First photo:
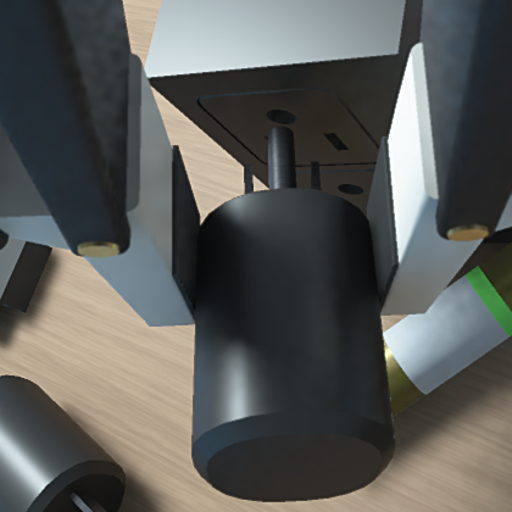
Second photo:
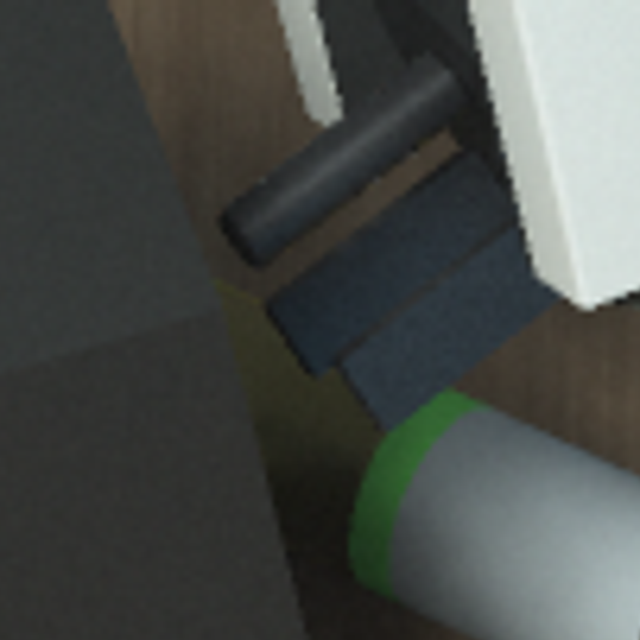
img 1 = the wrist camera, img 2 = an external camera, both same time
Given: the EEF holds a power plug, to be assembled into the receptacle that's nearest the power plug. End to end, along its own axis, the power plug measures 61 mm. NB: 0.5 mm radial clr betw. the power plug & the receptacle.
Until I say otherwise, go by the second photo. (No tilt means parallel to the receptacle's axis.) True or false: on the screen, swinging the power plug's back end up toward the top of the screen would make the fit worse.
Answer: True
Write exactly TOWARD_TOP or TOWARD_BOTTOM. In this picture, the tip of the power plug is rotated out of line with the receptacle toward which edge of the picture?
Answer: TOWARD_BOTTOM
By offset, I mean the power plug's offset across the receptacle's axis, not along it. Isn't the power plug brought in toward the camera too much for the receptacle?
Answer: Yes
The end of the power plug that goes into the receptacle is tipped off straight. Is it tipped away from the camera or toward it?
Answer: toward
